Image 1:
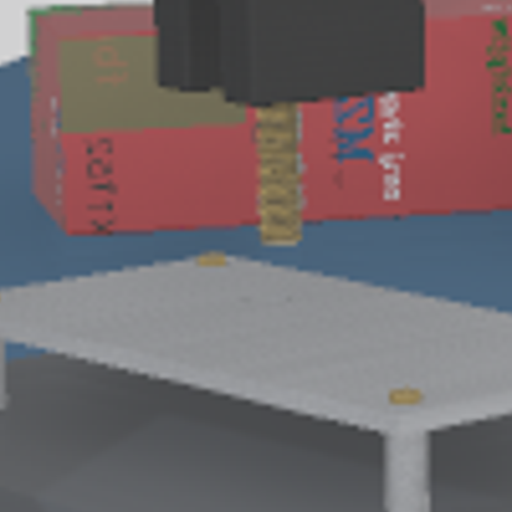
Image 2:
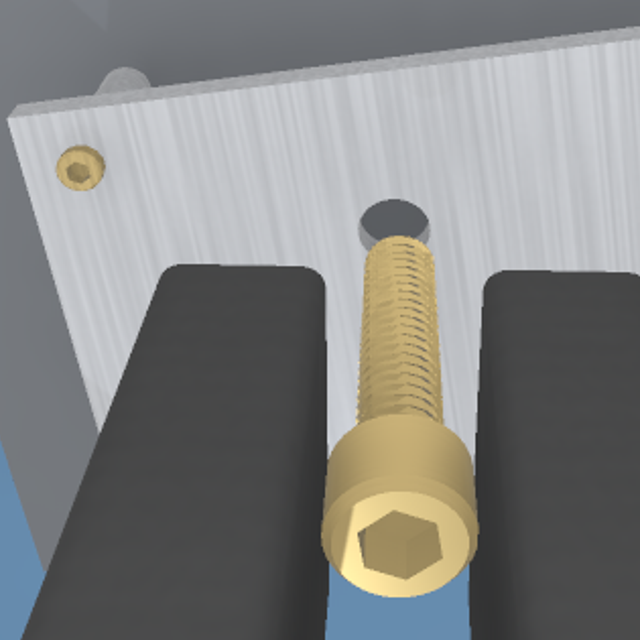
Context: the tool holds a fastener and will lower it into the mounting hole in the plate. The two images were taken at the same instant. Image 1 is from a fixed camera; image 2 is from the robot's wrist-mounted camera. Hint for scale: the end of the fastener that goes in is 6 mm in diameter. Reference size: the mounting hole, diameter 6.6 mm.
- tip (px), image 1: [280, 240]
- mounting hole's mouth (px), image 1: [266, 298]
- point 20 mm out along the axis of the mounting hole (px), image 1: [261, 154]
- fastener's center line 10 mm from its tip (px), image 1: [279, 168]
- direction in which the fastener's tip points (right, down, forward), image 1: [0.00, 0.98, 0.18]
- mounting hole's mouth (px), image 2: [394, 230]
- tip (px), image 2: [399, 264]
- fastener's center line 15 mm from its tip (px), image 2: [399, 399]
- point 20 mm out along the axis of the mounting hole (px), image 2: [390, 394]
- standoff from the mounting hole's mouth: 7.9 mm
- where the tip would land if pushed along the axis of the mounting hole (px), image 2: [400, 209]
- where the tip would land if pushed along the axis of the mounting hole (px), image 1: [282, 297]
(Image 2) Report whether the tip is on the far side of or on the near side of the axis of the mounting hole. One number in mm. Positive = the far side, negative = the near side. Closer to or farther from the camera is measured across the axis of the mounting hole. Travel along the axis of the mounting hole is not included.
-2.2
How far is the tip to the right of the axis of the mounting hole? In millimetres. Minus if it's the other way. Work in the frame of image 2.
+0.5
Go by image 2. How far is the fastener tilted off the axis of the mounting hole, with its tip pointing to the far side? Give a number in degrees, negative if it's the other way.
0
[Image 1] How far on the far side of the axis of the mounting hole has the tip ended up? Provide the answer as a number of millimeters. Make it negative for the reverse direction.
+0.6
